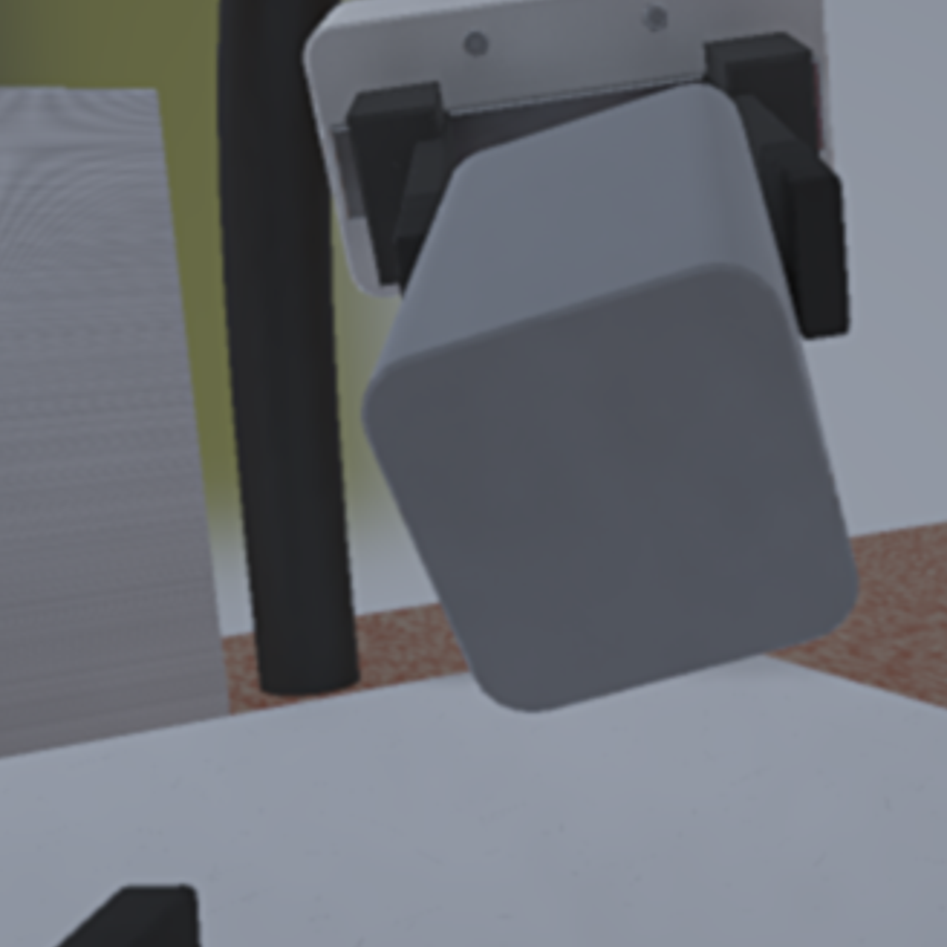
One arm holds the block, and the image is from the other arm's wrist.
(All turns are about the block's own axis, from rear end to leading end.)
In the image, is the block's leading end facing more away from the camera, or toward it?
toward

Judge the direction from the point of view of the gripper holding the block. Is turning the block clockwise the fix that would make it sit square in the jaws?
no
